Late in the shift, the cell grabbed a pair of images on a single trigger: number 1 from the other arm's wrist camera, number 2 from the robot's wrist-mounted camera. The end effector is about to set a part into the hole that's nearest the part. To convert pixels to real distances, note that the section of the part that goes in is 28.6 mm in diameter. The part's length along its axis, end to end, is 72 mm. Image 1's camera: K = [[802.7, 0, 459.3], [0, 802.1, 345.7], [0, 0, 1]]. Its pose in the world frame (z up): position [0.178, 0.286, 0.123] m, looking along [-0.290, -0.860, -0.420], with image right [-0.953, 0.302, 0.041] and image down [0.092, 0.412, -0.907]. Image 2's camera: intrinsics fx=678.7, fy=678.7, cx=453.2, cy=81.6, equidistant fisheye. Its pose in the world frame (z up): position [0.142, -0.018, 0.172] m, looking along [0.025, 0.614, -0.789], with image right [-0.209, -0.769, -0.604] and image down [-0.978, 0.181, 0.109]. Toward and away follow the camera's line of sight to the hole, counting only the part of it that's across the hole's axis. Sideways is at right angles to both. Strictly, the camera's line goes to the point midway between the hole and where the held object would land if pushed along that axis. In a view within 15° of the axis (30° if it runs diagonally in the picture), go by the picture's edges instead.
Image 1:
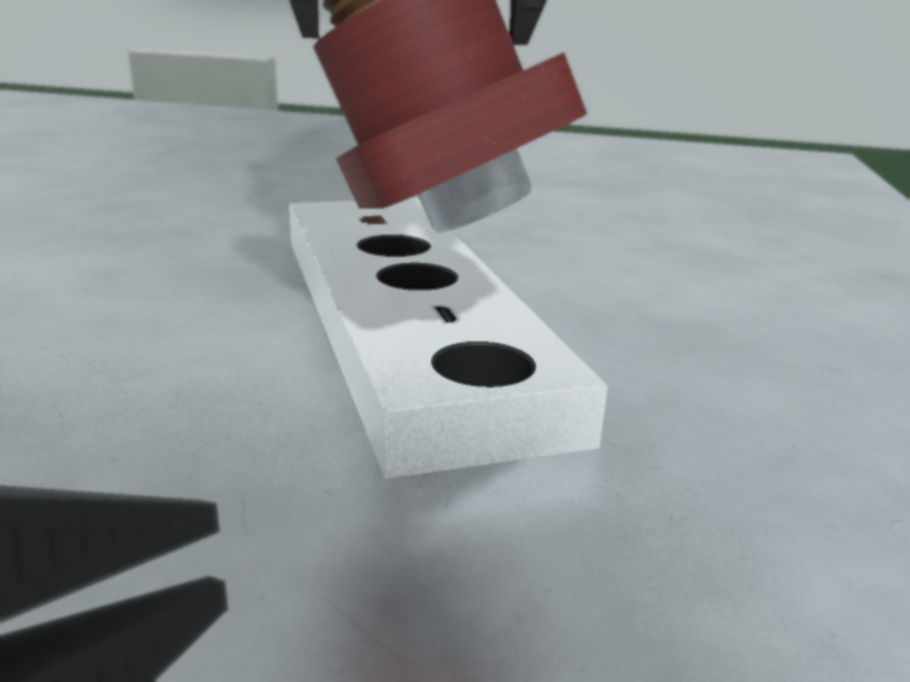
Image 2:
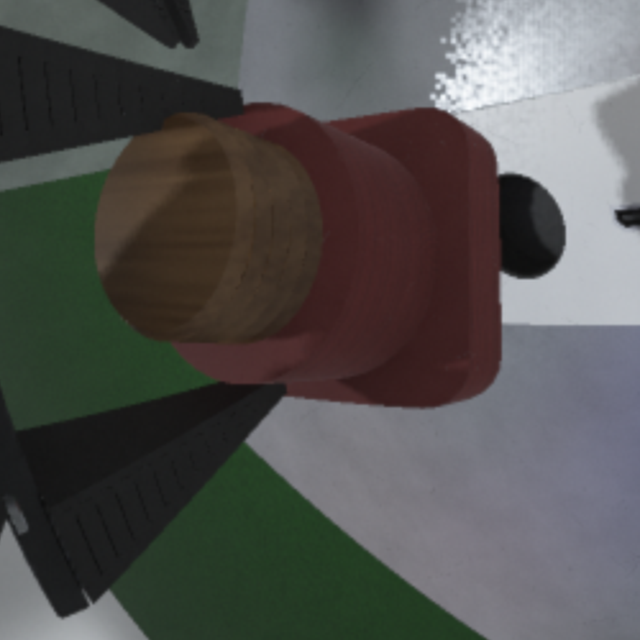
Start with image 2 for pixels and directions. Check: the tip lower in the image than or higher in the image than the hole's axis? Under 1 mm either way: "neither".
higher

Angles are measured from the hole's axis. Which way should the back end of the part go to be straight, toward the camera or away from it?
Away from the camera, by 23°.

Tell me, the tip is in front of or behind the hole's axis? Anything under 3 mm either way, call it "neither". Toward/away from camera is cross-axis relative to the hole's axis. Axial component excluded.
neither

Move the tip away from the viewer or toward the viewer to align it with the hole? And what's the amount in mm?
0.4 mm toward

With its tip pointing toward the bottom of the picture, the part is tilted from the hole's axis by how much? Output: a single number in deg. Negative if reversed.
+16
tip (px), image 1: (483, 211)
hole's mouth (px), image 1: (483, 362)
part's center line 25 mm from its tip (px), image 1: (445, 121)
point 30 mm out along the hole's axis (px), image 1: (489, 265)
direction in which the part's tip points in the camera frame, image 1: [0.40, 0.88, 0.25]
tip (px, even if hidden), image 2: (400, 270)
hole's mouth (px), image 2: (516, 227)
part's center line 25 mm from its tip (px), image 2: (338, 259)
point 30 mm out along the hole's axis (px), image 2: (450, 261)
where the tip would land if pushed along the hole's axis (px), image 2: (510, 217)
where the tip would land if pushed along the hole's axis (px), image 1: (475, 365)
